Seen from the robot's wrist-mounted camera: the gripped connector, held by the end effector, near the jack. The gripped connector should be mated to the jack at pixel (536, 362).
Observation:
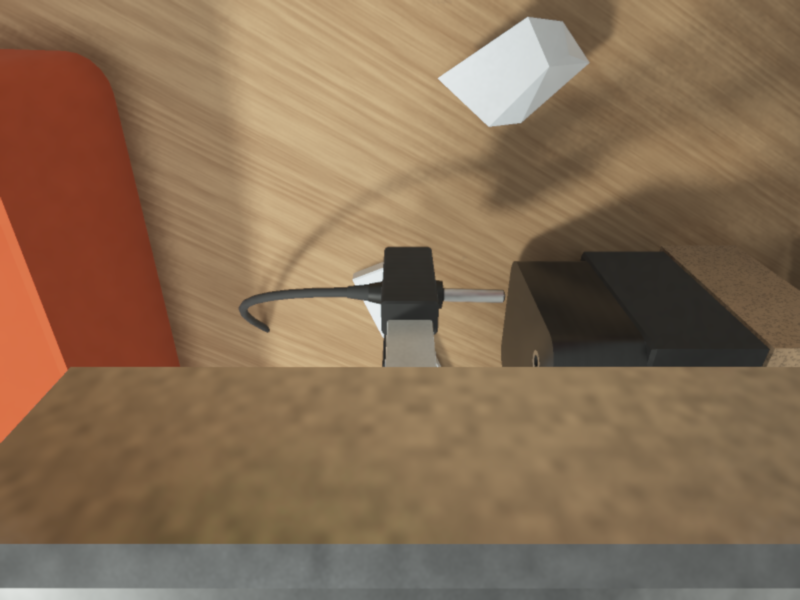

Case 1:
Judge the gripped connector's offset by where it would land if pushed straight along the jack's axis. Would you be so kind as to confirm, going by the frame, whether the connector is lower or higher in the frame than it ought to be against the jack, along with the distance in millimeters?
Higher, 19.5 mm

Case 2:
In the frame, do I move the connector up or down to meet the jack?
down

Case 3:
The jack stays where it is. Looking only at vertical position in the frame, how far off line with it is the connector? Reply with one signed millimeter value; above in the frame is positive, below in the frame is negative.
+19.5 mm

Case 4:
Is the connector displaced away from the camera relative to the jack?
No
